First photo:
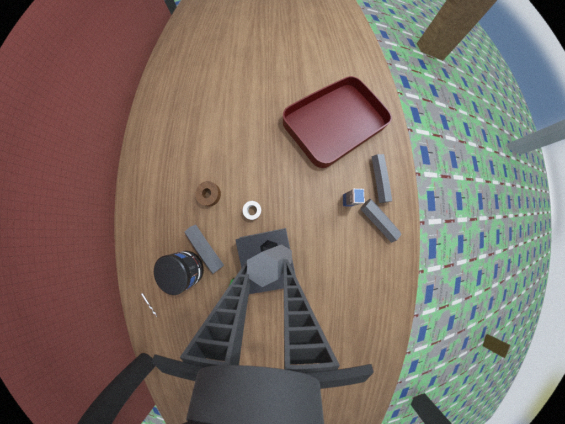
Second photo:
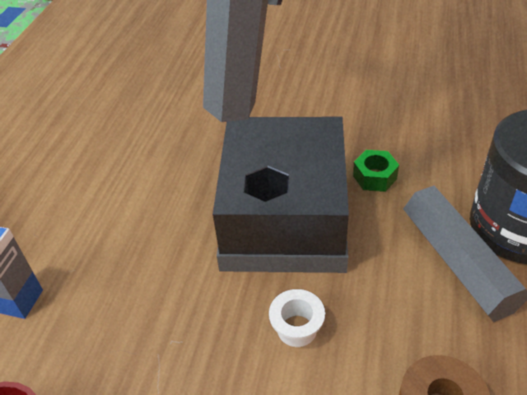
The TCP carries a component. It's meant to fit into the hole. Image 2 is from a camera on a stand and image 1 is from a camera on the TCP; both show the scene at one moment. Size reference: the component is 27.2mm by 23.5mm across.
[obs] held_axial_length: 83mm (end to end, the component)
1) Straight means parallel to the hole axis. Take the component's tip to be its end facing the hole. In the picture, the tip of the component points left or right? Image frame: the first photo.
right
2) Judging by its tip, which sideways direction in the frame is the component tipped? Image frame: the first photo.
Right
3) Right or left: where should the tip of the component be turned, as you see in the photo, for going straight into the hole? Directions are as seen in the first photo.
left
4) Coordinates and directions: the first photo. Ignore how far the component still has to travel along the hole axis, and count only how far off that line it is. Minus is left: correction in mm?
-17.2 mm
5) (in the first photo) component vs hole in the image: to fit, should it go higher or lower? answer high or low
high
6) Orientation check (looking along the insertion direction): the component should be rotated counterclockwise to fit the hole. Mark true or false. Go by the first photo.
True
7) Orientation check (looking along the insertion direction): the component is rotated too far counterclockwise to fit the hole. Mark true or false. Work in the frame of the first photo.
False
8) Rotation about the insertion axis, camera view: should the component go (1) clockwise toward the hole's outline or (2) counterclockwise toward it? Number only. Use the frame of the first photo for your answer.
2
